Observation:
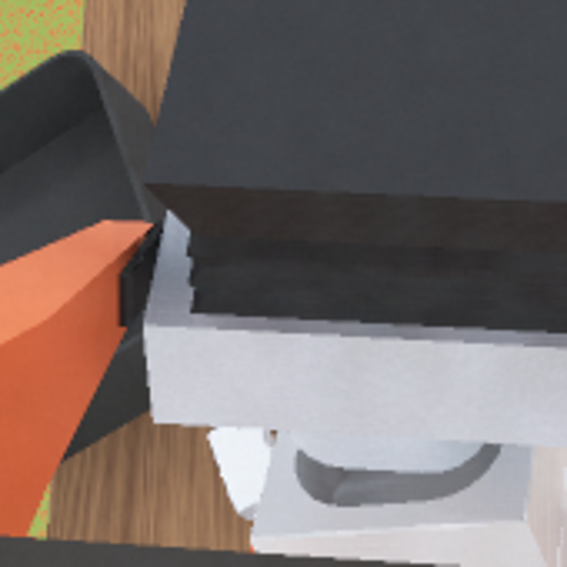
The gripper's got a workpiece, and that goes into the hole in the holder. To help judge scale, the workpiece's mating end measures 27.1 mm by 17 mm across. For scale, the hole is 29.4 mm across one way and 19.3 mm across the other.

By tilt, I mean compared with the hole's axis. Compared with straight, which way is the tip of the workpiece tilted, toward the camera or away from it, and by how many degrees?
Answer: Away from the camera, 8°
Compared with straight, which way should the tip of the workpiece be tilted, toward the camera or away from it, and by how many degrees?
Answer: Toward the camera, 8°
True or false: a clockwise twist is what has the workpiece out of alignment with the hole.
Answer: False
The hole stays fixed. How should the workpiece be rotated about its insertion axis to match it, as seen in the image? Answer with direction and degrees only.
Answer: clockwise 7 degrees
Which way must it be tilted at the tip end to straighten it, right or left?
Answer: right
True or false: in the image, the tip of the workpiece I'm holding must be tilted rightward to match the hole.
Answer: True
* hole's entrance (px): (397, 444)
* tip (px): (385, 421)
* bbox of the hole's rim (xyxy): [295, 385, 504, 506]
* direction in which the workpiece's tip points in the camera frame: [0.02, 0.75, 0.66]
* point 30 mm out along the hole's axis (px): (316, 289)
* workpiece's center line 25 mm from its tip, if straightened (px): (317, 291)
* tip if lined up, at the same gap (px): (385, 422)
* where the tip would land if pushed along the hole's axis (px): (397, 444)
